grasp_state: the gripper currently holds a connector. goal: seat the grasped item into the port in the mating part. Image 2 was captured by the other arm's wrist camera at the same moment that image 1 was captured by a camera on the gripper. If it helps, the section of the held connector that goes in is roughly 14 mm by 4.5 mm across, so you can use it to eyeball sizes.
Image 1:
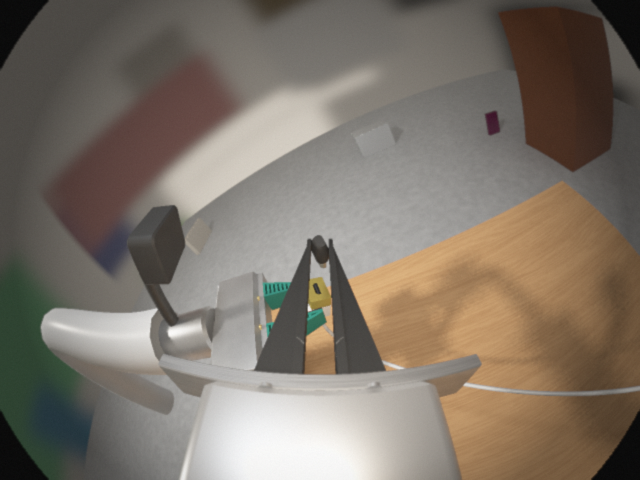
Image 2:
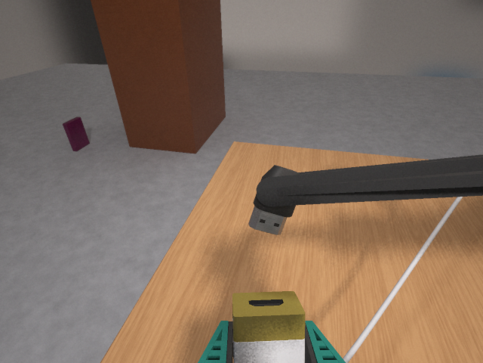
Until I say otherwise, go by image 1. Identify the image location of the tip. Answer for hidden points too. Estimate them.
(320, 261)
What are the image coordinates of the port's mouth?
(316, 288)
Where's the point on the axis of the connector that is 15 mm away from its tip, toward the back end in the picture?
(320, 250)
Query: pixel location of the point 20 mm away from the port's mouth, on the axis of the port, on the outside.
(316, 271)
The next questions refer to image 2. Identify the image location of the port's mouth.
(266, 302)
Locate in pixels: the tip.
(264, 230)
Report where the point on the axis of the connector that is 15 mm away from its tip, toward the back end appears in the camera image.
(277, 196)
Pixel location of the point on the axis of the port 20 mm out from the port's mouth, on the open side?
(266, 255)
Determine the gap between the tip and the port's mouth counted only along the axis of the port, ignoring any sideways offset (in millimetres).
29.1
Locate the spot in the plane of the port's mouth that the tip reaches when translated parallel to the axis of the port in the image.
(265, 298)
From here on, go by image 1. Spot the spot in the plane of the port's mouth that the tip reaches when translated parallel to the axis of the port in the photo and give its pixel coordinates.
(320, 287)
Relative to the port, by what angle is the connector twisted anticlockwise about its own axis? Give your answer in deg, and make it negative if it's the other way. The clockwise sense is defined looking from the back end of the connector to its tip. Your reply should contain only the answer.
6
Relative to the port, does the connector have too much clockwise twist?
No.
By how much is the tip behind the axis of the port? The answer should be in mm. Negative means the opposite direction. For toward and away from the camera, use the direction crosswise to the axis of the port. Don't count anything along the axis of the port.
1.0
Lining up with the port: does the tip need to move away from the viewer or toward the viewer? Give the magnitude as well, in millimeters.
1.0 mm toward
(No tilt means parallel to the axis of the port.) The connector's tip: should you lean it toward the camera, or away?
toward
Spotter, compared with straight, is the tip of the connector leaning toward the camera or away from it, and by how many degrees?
Away from the camera, 20°
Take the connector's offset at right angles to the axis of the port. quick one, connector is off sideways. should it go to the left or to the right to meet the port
to the left
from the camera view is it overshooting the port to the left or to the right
to the right
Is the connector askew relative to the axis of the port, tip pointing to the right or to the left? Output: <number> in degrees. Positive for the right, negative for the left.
1
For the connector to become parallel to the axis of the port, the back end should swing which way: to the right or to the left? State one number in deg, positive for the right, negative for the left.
1
